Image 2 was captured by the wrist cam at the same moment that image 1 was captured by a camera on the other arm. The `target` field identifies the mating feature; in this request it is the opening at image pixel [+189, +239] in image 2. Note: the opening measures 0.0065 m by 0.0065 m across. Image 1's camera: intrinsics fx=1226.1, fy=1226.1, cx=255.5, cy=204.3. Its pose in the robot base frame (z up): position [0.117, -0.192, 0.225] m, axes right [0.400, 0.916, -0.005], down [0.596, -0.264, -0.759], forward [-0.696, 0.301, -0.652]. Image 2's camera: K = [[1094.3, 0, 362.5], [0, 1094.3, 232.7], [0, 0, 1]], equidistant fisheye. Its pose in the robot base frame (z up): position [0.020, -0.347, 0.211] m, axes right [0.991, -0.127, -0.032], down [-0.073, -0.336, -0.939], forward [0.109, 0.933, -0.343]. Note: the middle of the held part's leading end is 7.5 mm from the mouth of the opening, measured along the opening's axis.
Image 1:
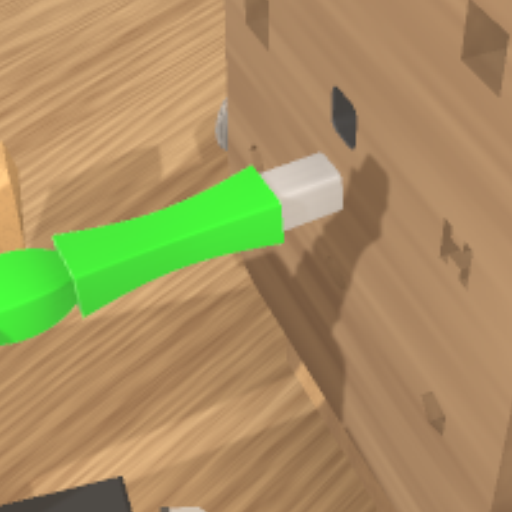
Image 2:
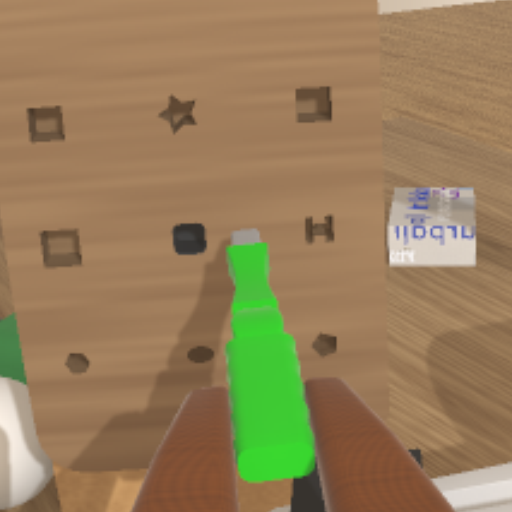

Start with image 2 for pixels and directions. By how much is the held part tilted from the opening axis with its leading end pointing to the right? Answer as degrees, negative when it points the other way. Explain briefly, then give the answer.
Leading end at [245, 242]
50 mm back along its center line: [263, 368]
If it were straight, that would be at [254, 350]
The difference has a component of 8.3 px to the right
At about 6.28 px/mm, that's 8.3 / 6.28 = 1.3 mm
Its back end leans asin(1.3 / 50) = 1° that way, so its leading end points to the left
Answer: -1
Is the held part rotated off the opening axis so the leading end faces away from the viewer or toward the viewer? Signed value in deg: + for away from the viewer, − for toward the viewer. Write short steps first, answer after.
If it were straight, the held part would be seen about 20° from end-on
It's seen about 24° from end-on
Its back end leans 24 - 20 = 4° away from the viewer, so its leading end points toward the viewer
Answer: -4
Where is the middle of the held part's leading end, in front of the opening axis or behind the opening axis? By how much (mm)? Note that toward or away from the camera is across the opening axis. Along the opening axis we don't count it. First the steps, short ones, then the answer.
Image 2: leading end at [245, 242], opening at [189, 239]
Image 1: leading end at [331, 180], opening at [343, 117]
Let g be the gap along the axis, d the offset away from image 2's camera, and s the offset to the right in image 2
s ≈ 11.5 mm
In image 2 it looks -0.2 mm out along the axis: 0.34 g + 0.94 d - 0.07 s = -0.2
In image 1 it looks 3.2 mm out along the axis: 0.92 g + 0.27 d - 0.27 s = 3.2
Solving: g = 7.5 mm, d = -2.1 mm
Answer: In front, 2.1 mm
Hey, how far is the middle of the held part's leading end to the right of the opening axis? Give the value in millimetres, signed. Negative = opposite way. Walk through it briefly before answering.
Leading end at [245, 242], opening at [189, 239]
Gap along the axis ≈ 7.5 mm
Pushed straight in, it lands at [245, 229]
Its miss has a component of 55.6 px to the right
Scale that way ≈ 4.82 px/mm
Offset = 55.6 / 4.82 = 11.5 mm
Answer: +11.5
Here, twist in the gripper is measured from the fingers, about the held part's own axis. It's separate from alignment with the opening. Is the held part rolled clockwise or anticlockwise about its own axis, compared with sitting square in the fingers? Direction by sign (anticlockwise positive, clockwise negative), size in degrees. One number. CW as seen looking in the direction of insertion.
+2
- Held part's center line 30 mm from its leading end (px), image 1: [86, 269]
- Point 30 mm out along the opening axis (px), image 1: [114, 180]
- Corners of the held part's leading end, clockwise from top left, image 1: [319, 148], [342, 174], [344, 213], [321, 185]
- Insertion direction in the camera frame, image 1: [0.92, -0.26, 0.30]
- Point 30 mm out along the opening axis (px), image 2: [186, 295]
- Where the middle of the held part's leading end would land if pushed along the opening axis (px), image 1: [389, 164]
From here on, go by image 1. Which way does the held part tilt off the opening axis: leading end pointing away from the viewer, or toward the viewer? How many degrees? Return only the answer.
Toward, 2°
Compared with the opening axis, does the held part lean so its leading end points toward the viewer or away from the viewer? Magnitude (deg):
Toward, 2°
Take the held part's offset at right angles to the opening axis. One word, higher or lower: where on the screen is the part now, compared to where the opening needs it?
lower
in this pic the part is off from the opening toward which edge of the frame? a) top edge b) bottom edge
b
